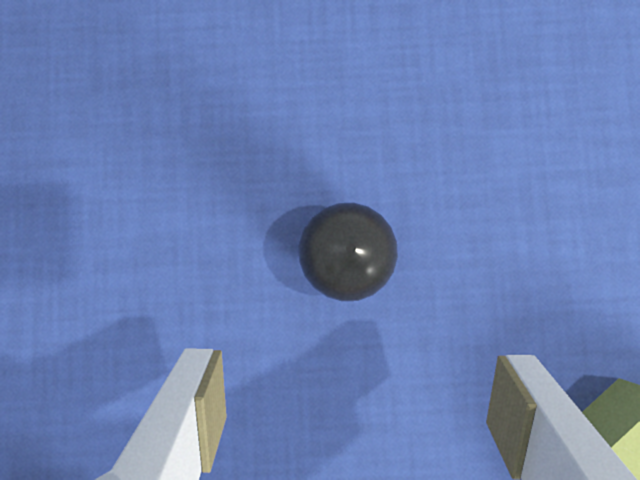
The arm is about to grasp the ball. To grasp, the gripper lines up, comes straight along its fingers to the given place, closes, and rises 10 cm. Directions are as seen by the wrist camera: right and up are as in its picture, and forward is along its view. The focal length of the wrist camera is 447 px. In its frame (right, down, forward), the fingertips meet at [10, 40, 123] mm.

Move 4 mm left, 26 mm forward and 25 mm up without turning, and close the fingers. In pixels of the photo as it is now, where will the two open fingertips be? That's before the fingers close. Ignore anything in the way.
[229, 283] and [448, 287]

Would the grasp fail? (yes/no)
yes

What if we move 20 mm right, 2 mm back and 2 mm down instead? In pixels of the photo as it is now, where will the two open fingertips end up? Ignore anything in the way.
[295, 395] and [567, 400]

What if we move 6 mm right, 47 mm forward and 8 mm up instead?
[265, 323] and [458, 327]

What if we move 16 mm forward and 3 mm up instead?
[235, 358] and [471, 363]

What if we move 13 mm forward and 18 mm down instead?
[233, 428] and [474, 433]

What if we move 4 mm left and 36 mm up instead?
[210, 252] and [477, 257]

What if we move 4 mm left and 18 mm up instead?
[209, 317] and [475, 322]
